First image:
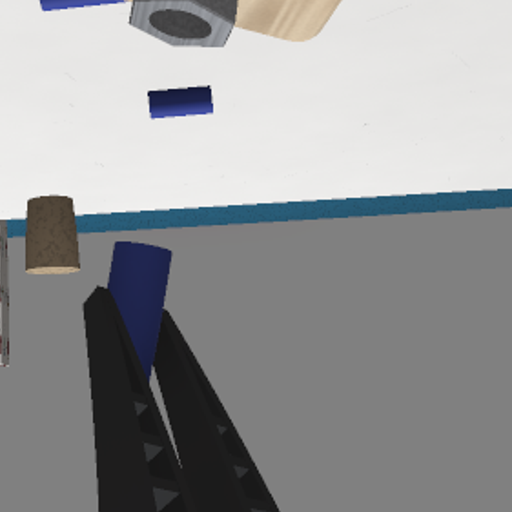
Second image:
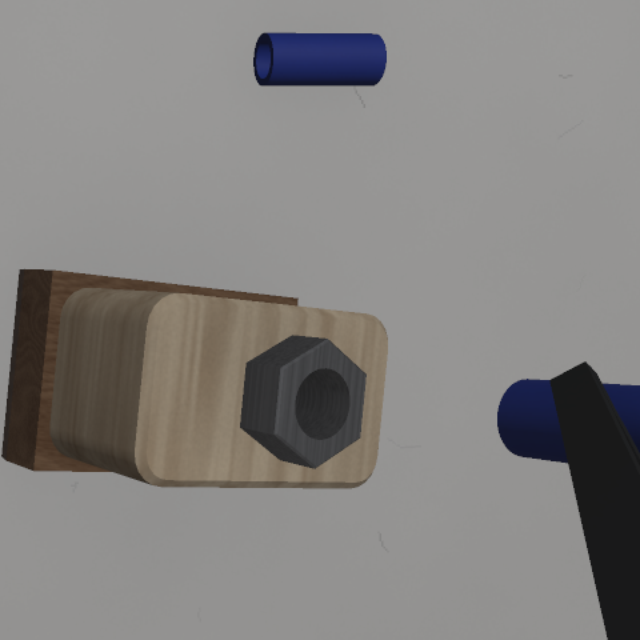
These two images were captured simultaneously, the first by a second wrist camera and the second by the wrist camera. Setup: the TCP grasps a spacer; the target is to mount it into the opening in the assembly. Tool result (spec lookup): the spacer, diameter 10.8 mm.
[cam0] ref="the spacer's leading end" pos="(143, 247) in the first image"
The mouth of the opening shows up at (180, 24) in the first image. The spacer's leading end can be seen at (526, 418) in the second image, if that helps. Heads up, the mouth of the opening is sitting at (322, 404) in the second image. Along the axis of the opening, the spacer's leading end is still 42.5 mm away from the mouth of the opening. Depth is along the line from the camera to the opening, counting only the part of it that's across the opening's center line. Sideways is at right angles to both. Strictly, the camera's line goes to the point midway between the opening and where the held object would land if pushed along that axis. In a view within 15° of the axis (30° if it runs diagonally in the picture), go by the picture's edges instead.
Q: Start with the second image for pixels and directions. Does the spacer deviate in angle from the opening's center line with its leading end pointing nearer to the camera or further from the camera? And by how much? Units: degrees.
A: 5 degrees further
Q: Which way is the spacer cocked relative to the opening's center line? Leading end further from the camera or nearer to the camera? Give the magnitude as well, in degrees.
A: 5 degrees further
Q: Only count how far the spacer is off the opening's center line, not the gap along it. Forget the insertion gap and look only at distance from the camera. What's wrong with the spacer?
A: Too close to the camera.
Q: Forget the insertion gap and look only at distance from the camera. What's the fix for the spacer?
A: Move it away from the camera.
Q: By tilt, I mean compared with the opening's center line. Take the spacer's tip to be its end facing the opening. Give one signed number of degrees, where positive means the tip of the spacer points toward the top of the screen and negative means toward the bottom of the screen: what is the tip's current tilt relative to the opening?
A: -2
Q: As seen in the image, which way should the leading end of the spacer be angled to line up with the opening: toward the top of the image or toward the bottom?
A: top
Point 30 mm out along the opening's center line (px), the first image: (152, 175)
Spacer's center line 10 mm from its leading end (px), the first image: (134, 302)
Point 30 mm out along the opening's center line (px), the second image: (460, 428)
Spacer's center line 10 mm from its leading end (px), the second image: (586, 423)
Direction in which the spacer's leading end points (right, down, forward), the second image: [-0.42, 0.00, 0.91]
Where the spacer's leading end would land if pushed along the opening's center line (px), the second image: (318, 385)
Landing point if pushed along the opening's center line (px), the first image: (185, 33)
